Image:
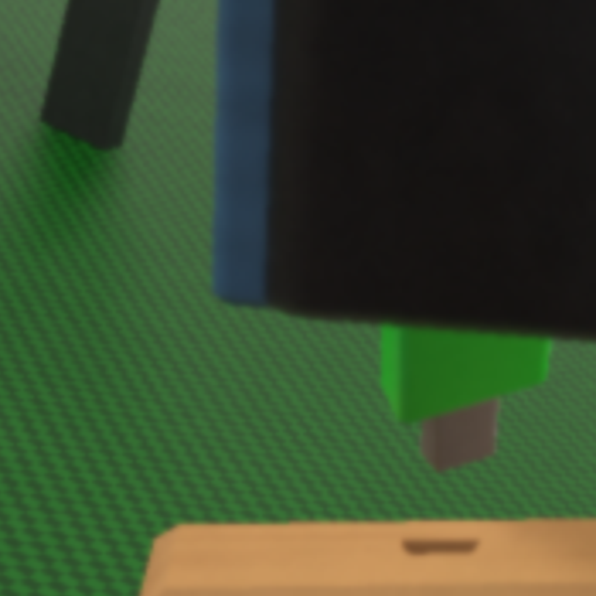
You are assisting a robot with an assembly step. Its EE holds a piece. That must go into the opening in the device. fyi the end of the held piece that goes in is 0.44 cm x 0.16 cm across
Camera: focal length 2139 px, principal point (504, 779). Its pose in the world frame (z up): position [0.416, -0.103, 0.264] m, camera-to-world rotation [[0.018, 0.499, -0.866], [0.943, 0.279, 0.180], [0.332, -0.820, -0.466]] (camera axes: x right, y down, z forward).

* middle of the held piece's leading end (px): (461, 454)
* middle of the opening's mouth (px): (440, 546)
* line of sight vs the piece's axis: 35°
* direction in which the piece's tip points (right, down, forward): [-0.05, 0.44, 0.90]
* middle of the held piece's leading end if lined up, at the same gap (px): (437, 460)
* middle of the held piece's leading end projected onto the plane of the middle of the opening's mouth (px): (462, 539)

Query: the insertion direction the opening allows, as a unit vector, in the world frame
[-0.07, 0.34, -0.94]

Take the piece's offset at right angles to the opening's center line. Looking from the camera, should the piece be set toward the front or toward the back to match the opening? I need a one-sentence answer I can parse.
It should be set toward the front.

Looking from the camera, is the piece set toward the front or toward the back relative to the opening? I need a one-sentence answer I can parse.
It is set toward the back.

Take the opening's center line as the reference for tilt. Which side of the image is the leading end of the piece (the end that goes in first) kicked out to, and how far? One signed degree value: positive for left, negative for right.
2°

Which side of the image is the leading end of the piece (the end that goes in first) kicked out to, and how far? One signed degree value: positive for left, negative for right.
2°

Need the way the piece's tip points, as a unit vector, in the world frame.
[-0.56, 0.24, -0.79]

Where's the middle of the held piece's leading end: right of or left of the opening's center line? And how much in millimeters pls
1 mm right

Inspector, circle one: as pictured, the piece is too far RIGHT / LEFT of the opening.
Right

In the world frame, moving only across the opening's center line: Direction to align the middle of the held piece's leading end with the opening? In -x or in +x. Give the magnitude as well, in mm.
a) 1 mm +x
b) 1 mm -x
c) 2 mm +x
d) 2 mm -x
a

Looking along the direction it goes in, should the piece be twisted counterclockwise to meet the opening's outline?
No.

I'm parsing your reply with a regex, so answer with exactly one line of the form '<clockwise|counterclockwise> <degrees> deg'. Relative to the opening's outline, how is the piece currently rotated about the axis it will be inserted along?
counterclockwise 22 deg

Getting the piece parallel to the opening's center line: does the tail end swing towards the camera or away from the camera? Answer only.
away

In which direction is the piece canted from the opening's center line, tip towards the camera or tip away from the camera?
away
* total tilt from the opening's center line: 30°
